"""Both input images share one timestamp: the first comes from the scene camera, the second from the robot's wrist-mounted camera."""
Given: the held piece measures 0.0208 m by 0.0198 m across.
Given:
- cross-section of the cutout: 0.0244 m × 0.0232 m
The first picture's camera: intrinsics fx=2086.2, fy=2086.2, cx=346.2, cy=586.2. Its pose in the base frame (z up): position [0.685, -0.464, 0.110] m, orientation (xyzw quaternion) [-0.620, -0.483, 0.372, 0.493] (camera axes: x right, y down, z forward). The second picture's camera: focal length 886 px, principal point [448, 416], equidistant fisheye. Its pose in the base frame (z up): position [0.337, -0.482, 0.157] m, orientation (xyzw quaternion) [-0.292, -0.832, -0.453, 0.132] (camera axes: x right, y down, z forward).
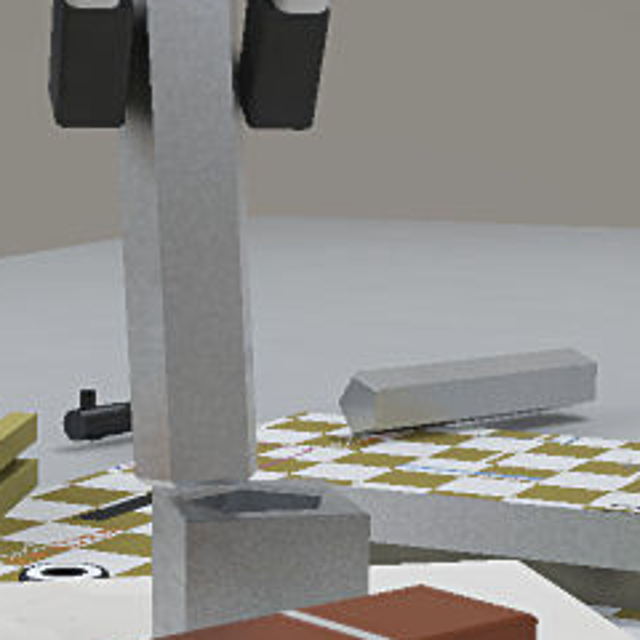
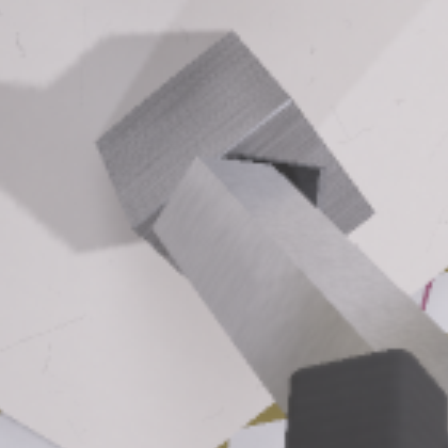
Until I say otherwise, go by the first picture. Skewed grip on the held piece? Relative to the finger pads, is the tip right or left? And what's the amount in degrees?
1.6 deg right

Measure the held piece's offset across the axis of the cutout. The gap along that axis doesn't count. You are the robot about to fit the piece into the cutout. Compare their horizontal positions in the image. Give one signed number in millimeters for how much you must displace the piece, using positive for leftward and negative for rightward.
-9.3 mm

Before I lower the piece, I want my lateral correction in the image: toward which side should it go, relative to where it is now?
The right.

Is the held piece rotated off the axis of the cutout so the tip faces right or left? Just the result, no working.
right

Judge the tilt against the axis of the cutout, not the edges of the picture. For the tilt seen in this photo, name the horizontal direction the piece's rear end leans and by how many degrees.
Left, 2.8°

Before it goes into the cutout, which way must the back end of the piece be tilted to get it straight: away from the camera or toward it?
The back end must be tilted 5.6° toward the camera.

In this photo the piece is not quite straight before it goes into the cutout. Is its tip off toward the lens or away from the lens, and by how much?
Toward the lens, 5.6°

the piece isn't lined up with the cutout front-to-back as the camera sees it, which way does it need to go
back, away from the camera

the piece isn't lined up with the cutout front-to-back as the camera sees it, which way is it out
forward, toward the camera
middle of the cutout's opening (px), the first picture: [257, 497]
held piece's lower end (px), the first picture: [201, 482]
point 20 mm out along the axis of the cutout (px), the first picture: [257, 379]
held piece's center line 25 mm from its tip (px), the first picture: [193, 329]
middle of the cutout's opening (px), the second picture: [261, 219]
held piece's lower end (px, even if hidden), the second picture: [215, 209]
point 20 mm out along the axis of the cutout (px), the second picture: [306, 290]
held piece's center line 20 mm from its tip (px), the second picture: [268, 271]
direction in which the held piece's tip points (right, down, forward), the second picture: [-0.55, -0.60, 0.58]
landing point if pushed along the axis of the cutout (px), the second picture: [209, 197]
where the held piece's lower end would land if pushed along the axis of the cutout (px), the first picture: [201, 504]

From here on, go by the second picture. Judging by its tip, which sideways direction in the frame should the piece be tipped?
Right

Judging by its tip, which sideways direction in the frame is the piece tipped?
Left
